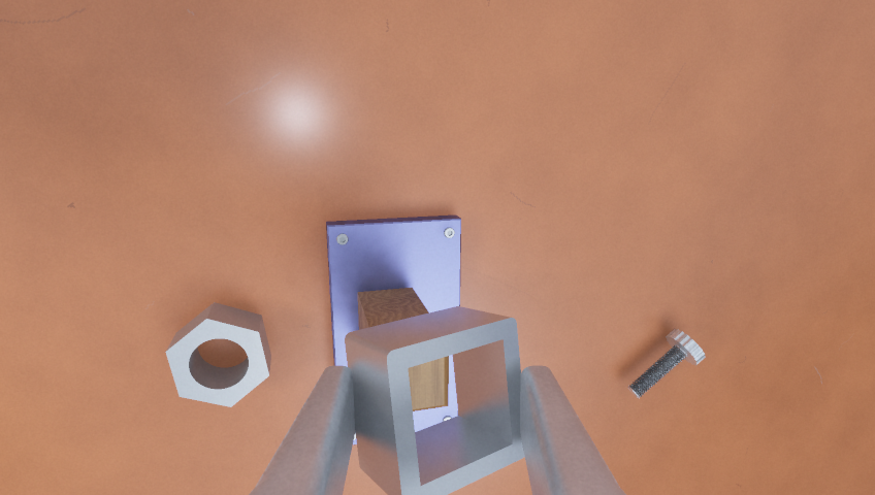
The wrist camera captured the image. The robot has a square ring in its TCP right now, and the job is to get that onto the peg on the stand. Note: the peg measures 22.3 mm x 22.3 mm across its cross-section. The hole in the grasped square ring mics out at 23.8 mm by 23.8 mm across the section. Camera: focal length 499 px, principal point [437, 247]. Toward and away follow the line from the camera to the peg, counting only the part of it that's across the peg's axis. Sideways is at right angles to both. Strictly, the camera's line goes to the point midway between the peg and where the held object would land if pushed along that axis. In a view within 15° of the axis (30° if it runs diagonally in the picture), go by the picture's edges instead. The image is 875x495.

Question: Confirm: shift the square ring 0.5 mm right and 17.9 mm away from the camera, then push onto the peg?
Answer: Not yet. Swing the square ring's rear end 20.9 deg left and 4.7 deg away from the camera, pivoting on its leading end. Then make that move, and push it straight on.
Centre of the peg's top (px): [415, 382]
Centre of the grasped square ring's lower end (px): [413, 383]
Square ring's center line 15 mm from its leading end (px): [448, 401]
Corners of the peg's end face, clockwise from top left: [385, 359], [444, 352], [444, 404], [386, 413]
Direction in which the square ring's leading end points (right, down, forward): [-0.54, -0.02, 0.84]
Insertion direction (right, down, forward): [-0.26, -0.25, 0.93]
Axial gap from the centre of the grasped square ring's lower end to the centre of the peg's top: 28.2 mm
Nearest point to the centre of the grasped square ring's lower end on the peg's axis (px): [440, 438]
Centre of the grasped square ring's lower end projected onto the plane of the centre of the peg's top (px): [392, 335]
